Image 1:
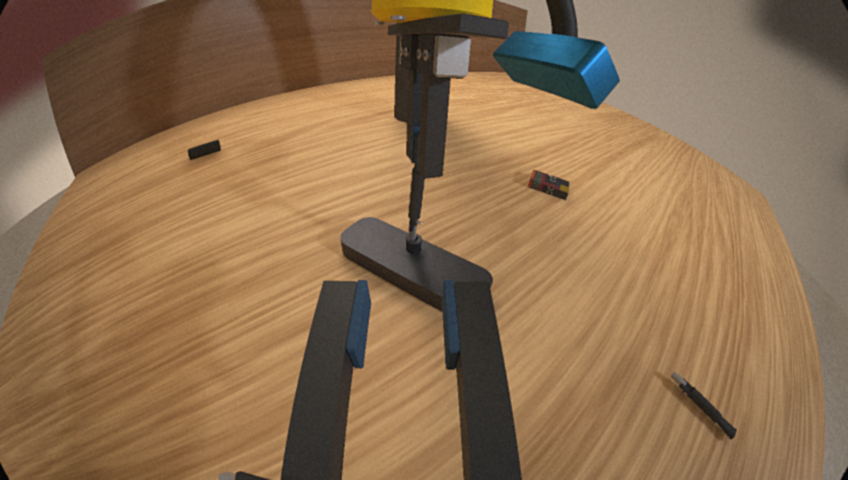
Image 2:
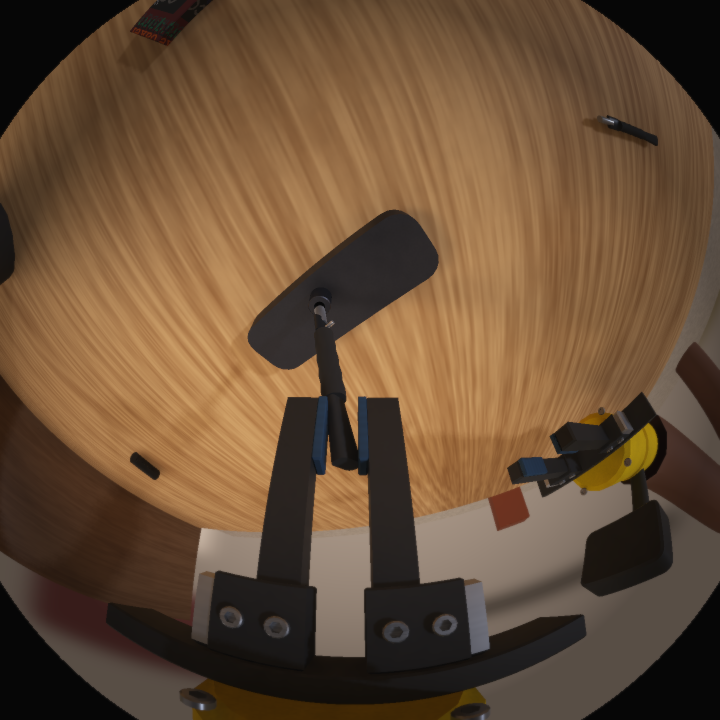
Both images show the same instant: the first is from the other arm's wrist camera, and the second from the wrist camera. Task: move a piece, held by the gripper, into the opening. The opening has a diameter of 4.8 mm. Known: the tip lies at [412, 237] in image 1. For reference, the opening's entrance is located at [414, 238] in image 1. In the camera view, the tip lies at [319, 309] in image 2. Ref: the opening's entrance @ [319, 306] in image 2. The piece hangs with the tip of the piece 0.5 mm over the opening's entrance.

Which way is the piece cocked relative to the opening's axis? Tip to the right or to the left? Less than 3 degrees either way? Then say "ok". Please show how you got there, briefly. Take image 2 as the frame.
Tip at [319, 309]
50 mm back along its center line: [334, 397]
If it were straight, that would be at [308, 397]
The difference has a component of 25.1 px to the right
At about 3.48 px/mm, that's 25.1 / 3.48 = 7.2 mm
Its tail end leans asin(7.2 / 50) = 8° that way, so its tip points to the left
Final answer: left
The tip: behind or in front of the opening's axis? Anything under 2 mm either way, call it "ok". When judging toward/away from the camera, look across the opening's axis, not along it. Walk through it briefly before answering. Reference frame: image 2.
Image 2: tip at [319, 309], opening at [319, 306]
Image 1: tip at [412, 237], opening at [414, 238]
Let g be the gap along the axis, d the offset away from image 2's camera, and s the offset to the right in image 2
s ≈ 0.3 mm
In image 2 it looks 1.5 mm out along the axis: 0.49 g + 0.87 d = 1.5
In image 1 it looks 0.0 mm out along the axis: 0.76 g - 0.09 d - 0.64 s = 0.0
Solving: g = 0.4 mm, d = 1.5 mm
Final answer: ok
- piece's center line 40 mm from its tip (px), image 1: [417, 187]
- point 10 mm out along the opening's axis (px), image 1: [414, 225]
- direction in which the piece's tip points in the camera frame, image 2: [-0.20, -0.65, 0.74]
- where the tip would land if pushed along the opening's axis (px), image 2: [319, 309]
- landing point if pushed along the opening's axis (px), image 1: [411, 238]
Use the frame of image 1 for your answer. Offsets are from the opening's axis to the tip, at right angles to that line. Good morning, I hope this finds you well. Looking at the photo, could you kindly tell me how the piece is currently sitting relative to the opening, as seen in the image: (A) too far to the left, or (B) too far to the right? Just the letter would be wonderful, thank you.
A
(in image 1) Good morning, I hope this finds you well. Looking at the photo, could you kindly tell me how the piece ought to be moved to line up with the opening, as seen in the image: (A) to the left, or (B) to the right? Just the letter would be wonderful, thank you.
B
